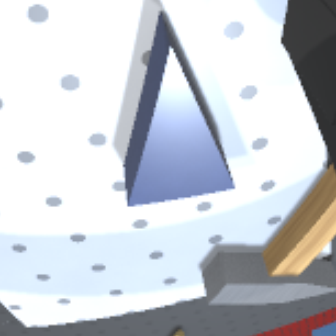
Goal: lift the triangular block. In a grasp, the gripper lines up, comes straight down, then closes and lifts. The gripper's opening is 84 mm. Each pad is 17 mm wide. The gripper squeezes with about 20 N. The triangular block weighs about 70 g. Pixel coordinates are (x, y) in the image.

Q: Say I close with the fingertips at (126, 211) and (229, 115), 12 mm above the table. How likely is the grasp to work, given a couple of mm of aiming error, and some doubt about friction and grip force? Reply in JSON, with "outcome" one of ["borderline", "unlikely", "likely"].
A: {"outcome": "borderline"}
